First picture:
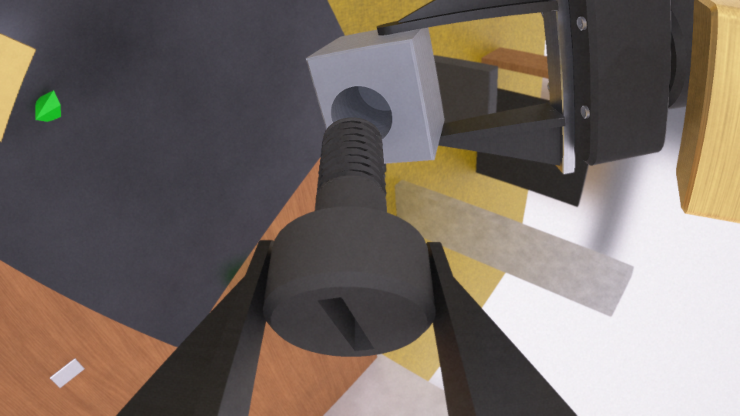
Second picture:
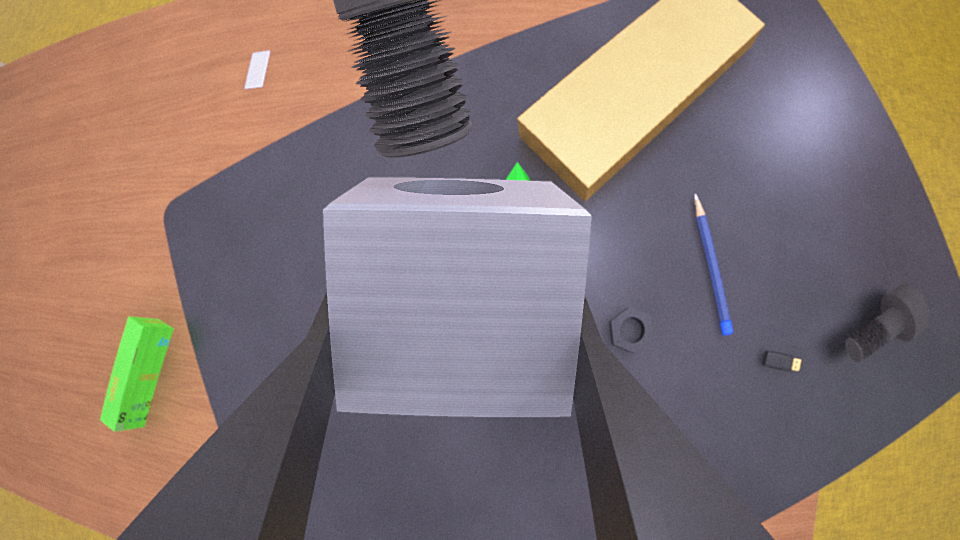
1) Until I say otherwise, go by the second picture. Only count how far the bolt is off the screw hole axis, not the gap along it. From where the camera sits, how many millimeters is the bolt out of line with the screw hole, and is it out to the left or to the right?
4.8 mm, to the left

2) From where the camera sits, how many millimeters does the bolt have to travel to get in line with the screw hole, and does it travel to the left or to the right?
4.8 mm, to the right

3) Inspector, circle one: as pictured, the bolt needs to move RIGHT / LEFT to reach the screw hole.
Right

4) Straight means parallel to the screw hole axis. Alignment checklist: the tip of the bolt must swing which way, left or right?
left

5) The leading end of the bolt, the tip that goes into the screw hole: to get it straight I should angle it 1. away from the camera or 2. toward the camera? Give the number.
2

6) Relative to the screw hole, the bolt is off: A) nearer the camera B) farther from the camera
B

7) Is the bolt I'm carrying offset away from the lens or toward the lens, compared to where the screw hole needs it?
It's offset away from the lens.
